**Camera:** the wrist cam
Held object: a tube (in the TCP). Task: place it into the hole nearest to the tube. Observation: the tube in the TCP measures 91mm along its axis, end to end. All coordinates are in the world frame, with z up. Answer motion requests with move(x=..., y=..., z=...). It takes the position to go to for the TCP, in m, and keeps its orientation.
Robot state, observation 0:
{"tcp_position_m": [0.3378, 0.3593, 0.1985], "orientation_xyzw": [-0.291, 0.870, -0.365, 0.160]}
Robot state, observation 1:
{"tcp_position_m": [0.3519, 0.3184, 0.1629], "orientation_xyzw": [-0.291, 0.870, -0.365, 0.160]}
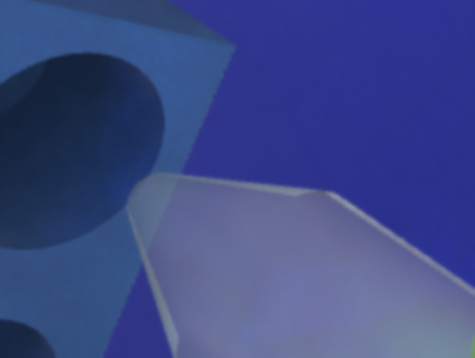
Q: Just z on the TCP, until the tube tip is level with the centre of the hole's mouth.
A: move(x=0.3519, y=0.3184, z=0.1466)

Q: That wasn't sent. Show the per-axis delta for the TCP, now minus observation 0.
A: [0.0141, -0.0409, -0.0356]
